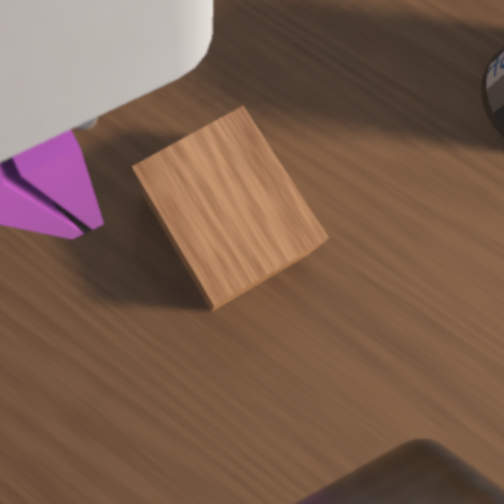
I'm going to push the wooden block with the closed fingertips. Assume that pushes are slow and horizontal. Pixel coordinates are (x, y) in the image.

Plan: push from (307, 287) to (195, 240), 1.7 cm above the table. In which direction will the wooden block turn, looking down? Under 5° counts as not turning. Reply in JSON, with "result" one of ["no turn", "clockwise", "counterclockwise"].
{"result": "clockwise"}
